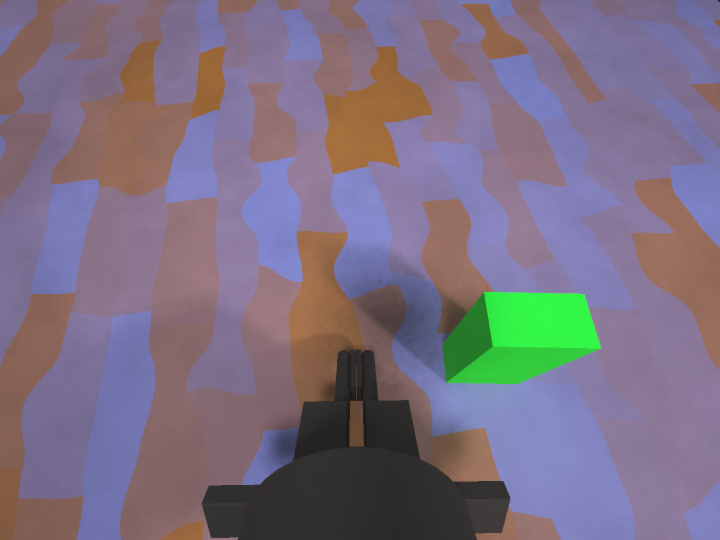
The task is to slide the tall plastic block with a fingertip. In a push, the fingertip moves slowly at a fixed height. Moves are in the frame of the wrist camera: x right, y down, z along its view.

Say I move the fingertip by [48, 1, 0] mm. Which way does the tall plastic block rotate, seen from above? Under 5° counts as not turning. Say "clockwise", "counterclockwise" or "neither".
neither
